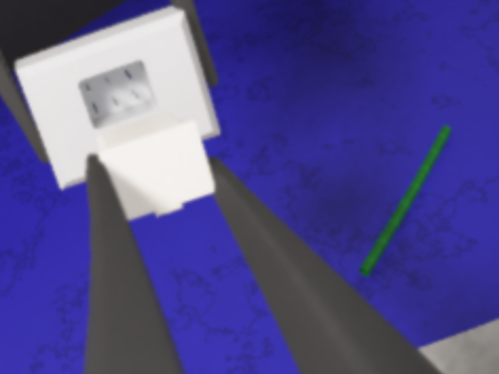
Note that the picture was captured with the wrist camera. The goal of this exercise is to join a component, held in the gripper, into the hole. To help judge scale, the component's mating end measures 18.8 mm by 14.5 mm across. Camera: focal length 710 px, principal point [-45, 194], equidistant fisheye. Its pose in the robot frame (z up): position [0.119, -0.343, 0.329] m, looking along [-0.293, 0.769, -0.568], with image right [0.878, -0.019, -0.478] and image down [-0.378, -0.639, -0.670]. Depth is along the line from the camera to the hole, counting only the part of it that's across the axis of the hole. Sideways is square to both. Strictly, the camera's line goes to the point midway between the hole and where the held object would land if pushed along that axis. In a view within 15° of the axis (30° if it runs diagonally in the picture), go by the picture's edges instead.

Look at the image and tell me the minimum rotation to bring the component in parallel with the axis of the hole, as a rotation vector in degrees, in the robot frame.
[10, 0, -1]
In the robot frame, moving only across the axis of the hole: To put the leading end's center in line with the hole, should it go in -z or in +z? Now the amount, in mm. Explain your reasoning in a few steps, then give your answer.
Move right ≈ 1.7 mm, along [0.99, 0.09, 0.07]
Move away from the camera ≈ -6.7 mm, along [0.10, -0.32, -0.94]
z: 1.7 × 0.07 + -6.7 × -0.94 = 6.4 mm
=> +z, 6.4 mm
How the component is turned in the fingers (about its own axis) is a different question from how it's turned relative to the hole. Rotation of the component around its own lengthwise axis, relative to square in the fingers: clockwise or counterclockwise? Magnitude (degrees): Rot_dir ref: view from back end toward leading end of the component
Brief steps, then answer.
Across its leading end, its midline runs from [104, 163] to [179, 138]
Square in the fingers, that would run from [102, 149] to [180, 152]
So it's rolled about 21° counterclockwise
=> Counterclockwise, 21°
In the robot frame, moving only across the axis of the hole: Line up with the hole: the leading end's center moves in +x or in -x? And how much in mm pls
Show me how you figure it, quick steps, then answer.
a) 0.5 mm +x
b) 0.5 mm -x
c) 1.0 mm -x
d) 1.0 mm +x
Move right ≈ 1.7 mm, along [0.99, 0.09, 0.07]
Move away from the camera ≈ -6.7 mm, along [0.10, -0.32, -0.94]
x: 1.7 × 0.99 + -6.7 × 0.1 = 1.0 mm
=> d
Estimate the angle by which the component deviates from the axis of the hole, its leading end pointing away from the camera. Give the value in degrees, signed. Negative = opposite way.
+9
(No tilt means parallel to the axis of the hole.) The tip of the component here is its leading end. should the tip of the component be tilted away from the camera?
no
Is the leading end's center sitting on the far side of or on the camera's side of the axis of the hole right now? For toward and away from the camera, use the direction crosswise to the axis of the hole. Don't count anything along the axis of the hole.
Far side
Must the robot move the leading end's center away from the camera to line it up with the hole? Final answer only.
No
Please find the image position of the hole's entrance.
[118, 95]
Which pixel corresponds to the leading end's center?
[142, 150]
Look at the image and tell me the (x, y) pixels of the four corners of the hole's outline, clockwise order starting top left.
[76, 81], [142, 58], [158, 108], [93, 131]
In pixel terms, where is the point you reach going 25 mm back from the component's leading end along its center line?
[155, 169]
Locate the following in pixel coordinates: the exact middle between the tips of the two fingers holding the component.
[151, 162]
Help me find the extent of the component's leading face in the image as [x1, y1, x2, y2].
[95, 109, 187, 191]
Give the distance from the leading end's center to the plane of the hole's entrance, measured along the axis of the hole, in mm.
29.6 mm
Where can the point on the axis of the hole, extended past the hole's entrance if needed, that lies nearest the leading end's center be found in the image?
[135, 123]
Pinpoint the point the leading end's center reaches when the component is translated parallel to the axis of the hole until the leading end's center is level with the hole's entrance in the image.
[124, 118]
